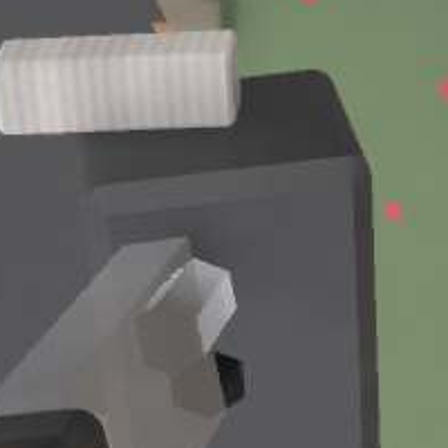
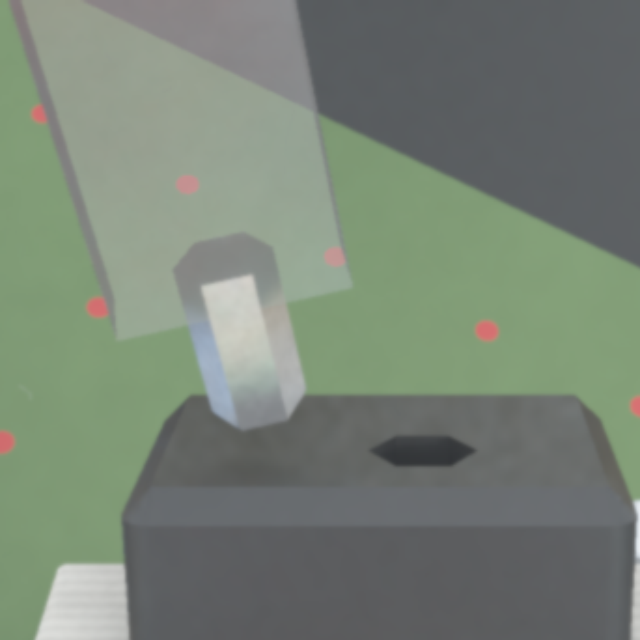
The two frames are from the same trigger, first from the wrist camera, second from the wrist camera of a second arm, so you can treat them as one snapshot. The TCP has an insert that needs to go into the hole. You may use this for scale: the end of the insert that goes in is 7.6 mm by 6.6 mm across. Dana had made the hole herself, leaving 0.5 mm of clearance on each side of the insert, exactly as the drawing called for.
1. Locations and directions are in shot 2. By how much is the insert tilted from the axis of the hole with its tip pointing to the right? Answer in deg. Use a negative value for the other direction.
+9

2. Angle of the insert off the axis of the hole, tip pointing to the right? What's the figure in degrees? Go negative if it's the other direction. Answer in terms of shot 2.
+9

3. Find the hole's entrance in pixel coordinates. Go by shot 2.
(422, 450)

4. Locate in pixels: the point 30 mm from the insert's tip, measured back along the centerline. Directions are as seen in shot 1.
(117, 409)

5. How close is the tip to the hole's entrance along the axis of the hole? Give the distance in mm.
4.0 mm

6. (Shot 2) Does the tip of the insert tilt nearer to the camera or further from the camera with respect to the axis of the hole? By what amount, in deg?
further, 19 degrees

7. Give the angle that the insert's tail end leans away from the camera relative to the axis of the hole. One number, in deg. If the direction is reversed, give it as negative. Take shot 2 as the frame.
-19

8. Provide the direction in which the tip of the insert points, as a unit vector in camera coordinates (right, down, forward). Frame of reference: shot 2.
[0.15, 0.76, 0.63]

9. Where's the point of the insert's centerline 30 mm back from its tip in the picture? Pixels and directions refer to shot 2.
(168, 47)

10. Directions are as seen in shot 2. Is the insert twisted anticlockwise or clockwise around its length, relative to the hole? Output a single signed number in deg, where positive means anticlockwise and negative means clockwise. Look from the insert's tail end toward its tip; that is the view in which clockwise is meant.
+9

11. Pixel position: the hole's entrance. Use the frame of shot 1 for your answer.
(207, 383)

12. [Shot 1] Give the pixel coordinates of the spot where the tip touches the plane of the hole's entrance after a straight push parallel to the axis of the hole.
(198, 274)

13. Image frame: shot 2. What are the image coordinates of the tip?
(260, 403)

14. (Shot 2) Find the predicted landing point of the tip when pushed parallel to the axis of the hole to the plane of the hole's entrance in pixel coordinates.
(261, 450)

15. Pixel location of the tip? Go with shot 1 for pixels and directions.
(201, 292)
